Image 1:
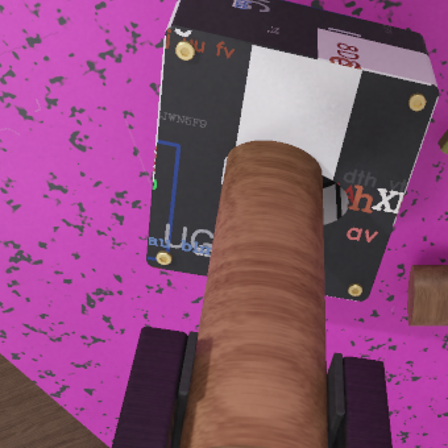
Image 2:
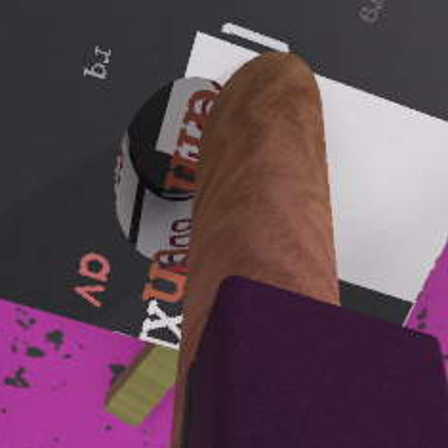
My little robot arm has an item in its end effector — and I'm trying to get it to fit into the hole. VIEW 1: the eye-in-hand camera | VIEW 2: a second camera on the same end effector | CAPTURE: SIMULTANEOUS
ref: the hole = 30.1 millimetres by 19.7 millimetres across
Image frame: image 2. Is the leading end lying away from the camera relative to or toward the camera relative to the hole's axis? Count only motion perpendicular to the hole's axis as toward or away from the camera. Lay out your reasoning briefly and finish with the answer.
Image 2: leading end at (258, 145), hole at (181, 175)
Image 1: leading end at (274, 168), hole at (298, 198)
Let g be the gap along the axis, d the offset away from image 2's camera, and s the offset to the right in image 2
s ≈ 11.1 mm
In image 2 it looks -5.8 mm out along the axis: 0.44 g + 0.89 d - 0.07 s = -5.8
In image 1 it looks -8.3 mm out along the axis: 0.55 g - 0.05 d - 0.84 s = -8.3
Solving: g = 1.3 mm, d = -6.3 mm
Final answer: toward
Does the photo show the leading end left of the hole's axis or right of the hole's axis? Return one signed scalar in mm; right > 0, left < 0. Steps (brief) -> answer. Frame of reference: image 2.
Leading end at (258, 145), hole at (181, 175)
Gap along the axis ≈ 1.3 mm
Pushed straight in, it lands at (258, 141)
Its miss has a component of 74.7 px right
Scale that way ≈ 6.7 px/mm
Offset = 74.7 / 6.7 = 11.1 mm
Final answer: 11.1
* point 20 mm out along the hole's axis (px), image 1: (298, 238)
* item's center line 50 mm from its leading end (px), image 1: (267, 279)
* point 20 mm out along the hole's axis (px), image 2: (173, 243)
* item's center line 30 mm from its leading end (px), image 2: (257, 251)
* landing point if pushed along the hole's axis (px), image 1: (275, 165)
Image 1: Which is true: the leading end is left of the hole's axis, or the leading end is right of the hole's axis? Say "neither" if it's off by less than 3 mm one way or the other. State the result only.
left
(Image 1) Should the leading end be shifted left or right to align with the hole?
right
